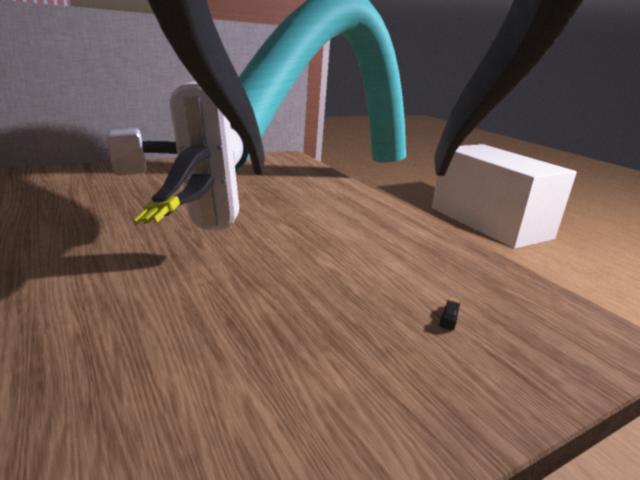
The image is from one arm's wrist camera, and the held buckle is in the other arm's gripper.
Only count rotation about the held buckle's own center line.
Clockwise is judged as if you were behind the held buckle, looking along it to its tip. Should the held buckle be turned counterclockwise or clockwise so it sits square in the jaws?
counterclockwise
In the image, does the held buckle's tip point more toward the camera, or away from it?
toward
